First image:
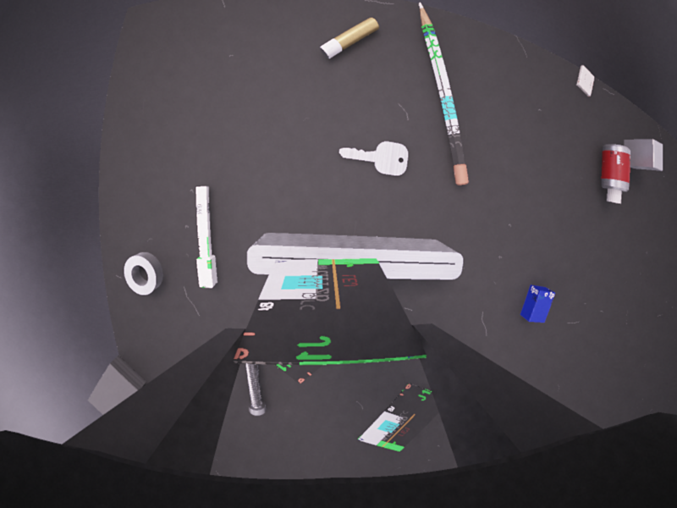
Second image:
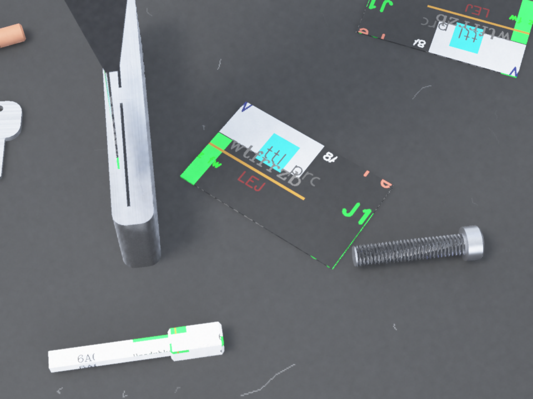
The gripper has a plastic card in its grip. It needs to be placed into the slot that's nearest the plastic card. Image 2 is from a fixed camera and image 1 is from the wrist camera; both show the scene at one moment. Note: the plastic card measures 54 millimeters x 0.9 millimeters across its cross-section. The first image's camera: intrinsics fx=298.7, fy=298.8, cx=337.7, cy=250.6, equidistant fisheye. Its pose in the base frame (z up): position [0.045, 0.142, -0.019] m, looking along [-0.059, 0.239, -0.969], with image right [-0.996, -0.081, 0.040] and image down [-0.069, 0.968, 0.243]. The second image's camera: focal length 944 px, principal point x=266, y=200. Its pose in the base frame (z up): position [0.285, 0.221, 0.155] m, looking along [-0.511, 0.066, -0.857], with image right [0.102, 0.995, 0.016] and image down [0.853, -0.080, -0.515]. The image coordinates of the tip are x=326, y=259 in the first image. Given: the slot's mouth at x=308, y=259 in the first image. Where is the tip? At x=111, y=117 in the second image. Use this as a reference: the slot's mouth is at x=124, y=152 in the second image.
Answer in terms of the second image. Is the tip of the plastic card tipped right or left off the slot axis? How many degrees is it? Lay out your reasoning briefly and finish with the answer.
Tip at x=111, y=117
20 mm back along its center line: x=108, y=87
If it were straight, that would be at x=105, y=88
The difference has a component of 2.8 px right
At about 2.47 px/mm, that's 2.8 / 2.47 = 1.1 mm
Its rear end leans asin(1.1 / 20) = 3° that way, so its tip points left
Answer: Left, 3 deg
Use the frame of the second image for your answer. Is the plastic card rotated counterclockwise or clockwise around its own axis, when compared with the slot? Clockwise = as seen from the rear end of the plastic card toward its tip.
Counterclockwise
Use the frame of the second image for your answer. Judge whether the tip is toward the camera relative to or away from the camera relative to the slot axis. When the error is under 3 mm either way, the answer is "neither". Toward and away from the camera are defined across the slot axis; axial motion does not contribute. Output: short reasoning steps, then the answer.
The second image: tip at x=111, y=117, slot at x=124, y=152
The first image: tip at x=326, y=259, slot at x=308, y=259
Let g be the gap along the axis, d the offset away from the second image's camera, and s the offset to the right in the second image
s ≈ -2.5 mm
In the second image it looks 15.9 mm out along the axis: 0.57 g + 0.82 d = 15.9
In the first image it looks 9.3 mm across the axis (right is positive): 0.96 d + 0.28 s = 9.3
Solving: g = 12.9 mm, d = 10.4 mm
Answer: Away
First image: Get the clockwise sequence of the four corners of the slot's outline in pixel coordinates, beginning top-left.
x=263, y=256, x=353, y=259, x=353, y=261, x=263, y=258
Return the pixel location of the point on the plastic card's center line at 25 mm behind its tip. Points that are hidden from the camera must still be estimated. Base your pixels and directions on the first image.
x=326, y=277
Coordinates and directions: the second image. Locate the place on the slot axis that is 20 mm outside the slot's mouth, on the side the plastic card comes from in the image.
x=119, y=126
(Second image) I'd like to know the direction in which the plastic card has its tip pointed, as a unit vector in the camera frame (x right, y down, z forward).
[-0.07, 0.53, 0.84]
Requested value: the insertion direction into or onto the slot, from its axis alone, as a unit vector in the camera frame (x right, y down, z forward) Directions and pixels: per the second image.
[-0.02, 0.52, 0.86]
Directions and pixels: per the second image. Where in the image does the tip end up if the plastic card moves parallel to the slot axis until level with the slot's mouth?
x=115, y=134
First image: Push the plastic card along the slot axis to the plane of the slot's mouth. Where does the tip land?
x=326, y=253
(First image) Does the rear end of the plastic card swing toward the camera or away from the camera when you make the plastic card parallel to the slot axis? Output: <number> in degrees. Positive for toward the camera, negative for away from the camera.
+3
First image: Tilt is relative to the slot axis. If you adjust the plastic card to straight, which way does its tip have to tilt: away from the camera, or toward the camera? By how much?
Away from the camera, 3 degrees
